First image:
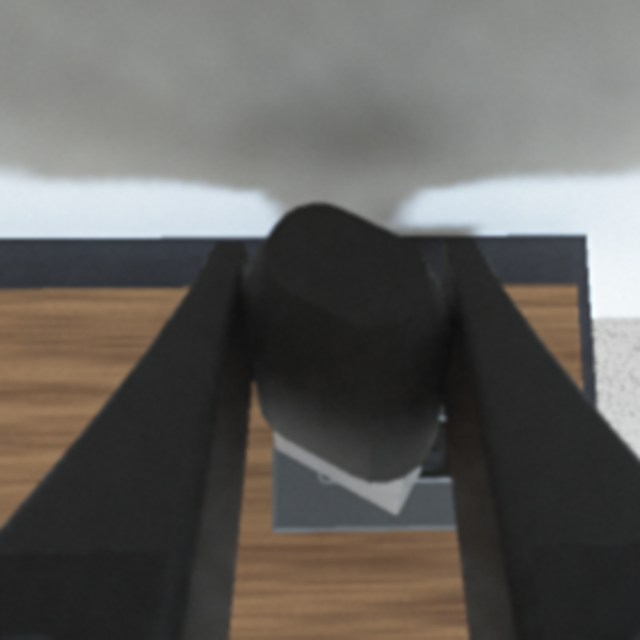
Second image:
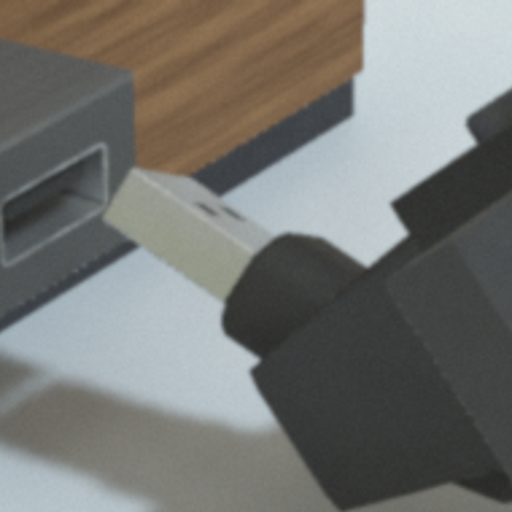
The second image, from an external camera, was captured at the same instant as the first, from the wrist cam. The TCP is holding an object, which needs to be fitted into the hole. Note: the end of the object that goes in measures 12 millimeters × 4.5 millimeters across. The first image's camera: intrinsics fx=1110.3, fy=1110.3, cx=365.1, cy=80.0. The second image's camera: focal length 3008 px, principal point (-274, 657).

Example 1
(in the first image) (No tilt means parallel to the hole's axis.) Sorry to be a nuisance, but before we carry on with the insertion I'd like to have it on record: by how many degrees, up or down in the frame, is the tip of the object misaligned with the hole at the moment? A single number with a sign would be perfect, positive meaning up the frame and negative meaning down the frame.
-21°

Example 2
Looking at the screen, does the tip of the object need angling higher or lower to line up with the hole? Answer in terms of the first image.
Higher

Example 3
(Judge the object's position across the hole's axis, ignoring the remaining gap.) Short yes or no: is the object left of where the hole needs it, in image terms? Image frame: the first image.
Yes

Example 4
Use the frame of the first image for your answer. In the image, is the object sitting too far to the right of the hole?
No

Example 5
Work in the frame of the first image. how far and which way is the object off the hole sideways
3.9 mm left

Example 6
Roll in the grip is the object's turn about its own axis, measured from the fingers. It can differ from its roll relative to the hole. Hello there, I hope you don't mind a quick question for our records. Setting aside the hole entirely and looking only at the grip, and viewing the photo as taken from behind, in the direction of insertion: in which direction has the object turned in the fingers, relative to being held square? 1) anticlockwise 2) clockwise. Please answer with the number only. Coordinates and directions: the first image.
2

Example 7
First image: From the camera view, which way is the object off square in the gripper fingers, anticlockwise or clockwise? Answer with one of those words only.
clockwise

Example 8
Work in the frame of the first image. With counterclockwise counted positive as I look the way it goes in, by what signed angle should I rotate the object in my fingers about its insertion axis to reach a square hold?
29°

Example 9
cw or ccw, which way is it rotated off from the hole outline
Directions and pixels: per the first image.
cw
